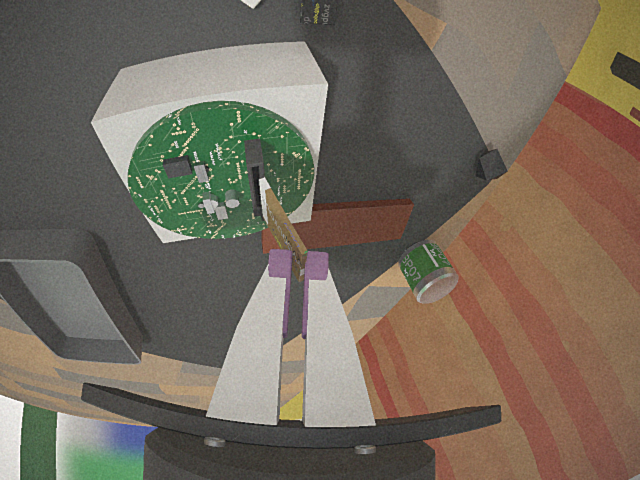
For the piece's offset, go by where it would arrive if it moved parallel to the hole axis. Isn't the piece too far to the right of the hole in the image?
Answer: Yes

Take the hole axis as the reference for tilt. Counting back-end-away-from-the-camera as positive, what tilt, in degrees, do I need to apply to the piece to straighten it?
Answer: -2 degrees

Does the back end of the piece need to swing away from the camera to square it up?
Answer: No

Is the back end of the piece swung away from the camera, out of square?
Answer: Yes

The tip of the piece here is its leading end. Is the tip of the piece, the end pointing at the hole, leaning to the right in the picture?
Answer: No

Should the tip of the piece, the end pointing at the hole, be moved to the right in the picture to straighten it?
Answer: Yes
